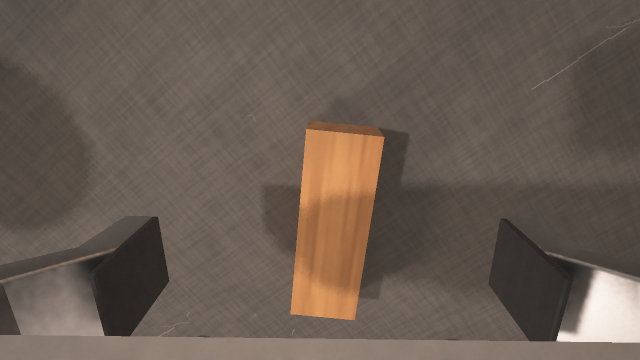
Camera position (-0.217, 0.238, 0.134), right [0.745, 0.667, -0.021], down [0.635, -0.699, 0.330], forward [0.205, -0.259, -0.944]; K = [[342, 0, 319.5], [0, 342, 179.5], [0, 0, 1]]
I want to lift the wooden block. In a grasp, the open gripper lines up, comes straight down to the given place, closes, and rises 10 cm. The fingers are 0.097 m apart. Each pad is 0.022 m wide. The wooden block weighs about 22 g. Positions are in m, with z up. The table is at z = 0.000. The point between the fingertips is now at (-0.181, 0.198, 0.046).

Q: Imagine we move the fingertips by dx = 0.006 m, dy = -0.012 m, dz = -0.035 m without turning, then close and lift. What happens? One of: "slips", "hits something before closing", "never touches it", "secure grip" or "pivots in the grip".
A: secure grip

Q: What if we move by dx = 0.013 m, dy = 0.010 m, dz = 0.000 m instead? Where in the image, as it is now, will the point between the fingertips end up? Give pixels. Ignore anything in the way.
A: (382, 253)

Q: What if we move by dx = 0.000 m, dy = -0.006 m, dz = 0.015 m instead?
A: (312, 295)

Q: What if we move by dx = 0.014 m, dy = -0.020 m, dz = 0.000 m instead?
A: (316, 317)

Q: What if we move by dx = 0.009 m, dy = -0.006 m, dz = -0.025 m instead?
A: (333, 239)

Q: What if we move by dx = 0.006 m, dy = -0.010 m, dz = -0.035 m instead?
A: (320, 229)
